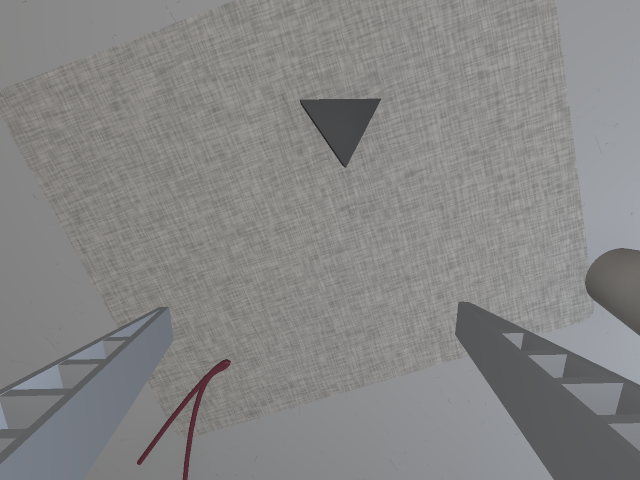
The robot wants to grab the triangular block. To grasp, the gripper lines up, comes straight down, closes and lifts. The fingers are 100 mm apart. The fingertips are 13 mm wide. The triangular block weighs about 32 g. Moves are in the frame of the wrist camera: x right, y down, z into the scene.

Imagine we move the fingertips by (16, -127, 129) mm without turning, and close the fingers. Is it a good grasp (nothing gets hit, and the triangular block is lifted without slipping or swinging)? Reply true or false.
true

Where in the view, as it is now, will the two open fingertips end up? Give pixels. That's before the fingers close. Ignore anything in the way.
(271, 106) and (407, 105)

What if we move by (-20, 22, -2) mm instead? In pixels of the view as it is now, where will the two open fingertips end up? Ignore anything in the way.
(110, 391) and (402, 384)

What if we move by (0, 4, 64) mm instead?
(223, 300) and (408, 297)
